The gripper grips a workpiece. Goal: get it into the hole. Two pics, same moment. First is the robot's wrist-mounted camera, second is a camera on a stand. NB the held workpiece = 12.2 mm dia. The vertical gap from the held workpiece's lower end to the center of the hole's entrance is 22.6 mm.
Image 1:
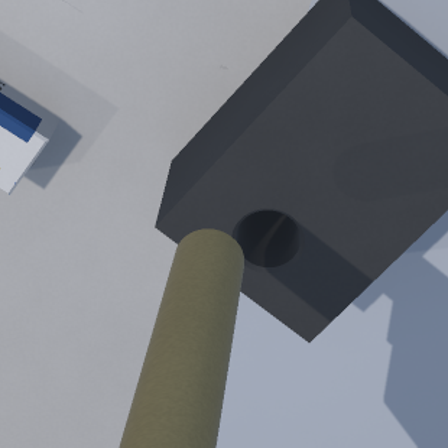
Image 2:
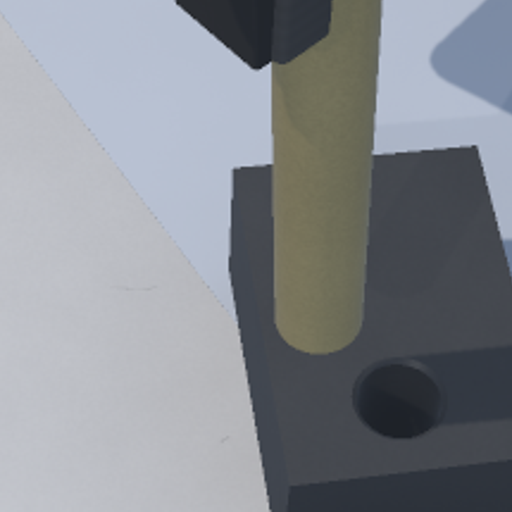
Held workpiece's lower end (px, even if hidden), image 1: (210,258)
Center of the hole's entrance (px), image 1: (268,241)
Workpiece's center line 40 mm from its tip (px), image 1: (177,403)
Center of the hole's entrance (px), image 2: (399,398)
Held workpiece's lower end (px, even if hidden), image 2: (318,319)
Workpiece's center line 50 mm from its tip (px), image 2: (324,86)
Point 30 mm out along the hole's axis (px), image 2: (422,288)
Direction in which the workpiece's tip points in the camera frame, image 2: [-0.02, 0.51, 0.86]
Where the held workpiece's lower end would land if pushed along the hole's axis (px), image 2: (308,400)
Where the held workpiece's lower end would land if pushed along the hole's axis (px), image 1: (219,195)

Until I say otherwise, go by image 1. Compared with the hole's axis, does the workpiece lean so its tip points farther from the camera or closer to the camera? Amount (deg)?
Farther, 2 degrees

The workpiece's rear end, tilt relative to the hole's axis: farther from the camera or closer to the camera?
Closer

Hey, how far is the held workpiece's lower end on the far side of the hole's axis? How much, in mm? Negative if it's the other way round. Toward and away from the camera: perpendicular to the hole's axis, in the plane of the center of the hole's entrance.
-9.0

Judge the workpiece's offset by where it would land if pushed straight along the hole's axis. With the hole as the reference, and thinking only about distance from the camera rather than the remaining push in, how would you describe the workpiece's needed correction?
Further from the camera

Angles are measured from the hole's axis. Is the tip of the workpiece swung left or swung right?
It's swung right.

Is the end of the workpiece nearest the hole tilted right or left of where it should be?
right

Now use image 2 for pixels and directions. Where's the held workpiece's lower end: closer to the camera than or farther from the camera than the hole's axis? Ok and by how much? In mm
Closer, 3.0 mm

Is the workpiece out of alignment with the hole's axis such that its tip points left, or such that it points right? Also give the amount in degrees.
Right, 3 degrees

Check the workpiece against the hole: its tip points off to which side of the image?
Right
